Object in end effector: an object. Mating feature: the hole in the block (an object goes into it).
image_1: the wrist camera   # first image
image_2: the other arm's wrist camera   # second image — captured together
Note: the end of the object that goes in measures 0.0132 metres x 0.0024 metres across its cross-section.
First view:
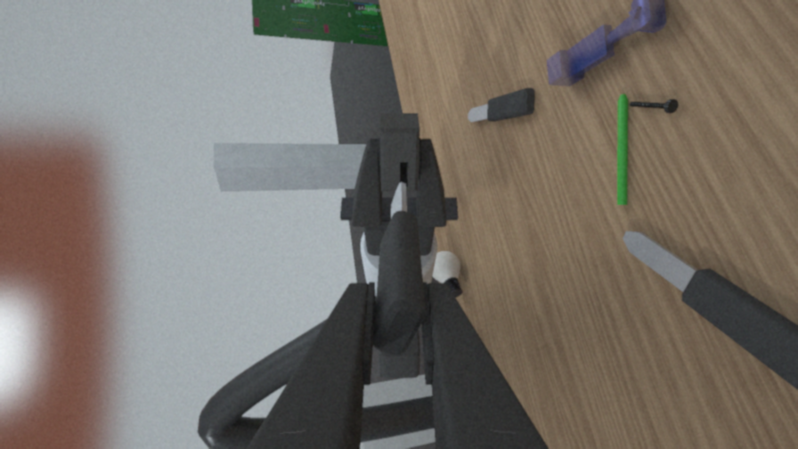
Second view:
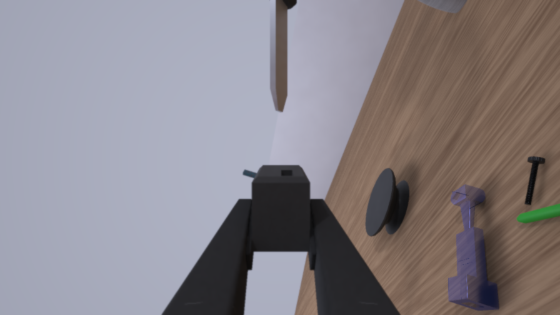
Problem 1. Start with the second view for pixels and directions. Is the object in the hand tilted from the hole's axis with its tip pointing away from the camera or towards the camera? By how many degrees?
5° towards

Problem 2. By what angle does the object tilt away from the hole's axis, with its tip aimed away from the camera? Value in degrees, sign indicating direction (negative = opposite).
-5

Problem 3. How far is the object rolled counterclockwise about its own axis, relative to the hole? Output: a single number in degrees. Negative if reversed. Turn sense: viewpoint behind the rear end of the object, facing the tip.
-22

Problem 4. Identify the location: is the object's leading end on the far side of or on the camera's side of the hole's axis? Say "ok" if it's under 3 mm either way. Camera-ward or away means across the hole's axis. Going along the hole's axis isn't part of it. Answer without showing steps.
far side

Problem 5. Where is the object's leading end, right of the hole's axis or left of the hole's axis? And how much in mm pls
3.3 mm left

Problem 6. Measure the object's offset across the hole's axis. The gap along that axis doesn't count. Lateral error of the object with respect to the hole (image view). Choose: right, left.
Left

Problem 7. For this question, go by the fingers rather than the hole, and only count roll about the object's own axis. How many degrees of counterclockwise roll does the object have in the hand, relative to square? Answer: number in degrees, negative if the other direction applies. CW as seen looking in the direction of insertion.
-22

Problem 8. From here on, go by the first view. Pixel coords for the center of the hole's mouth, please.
[404, 174]

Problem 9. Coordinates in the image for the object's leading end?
[398, 188]

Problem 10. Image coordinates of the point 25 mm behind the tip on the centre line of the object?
[398, 209]

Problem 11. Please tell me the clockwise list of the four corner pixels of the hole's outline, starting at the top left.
[399, 161], [408, 162], [408, 186], [399, 186]

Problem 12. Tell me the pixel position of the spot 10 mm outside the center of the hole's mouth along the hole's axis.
[404, 182]

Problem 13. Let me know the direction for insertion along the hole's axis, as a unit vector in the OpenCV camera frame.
[0.00, -0.55, 0.83]

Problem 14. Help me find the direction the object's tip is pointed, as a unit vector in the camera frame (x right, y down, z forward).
[-0.01, -0.47, 0.88]

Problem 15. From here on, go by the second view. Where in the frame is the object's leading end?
[279, 111]

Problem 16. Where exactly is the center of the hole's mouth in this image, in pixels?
[287, 172]

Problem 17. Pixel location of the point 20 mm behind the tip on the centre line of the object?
[279, 63]

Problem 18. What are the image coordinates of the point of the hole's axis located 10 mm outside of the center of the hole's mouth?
[287, 148]

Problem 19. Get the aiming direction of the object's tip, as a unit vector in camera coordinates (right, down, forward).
[0.00, 1.00, 0.02]

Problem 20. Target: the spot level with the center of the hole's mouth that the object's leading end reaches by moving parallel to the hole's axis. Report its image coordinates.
[279, 171]

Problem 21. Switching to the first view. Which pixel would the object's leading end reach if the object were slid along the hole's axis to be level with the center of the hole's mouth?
[398, 167]

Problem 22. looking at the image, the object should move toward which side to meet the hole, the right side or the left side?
the right side
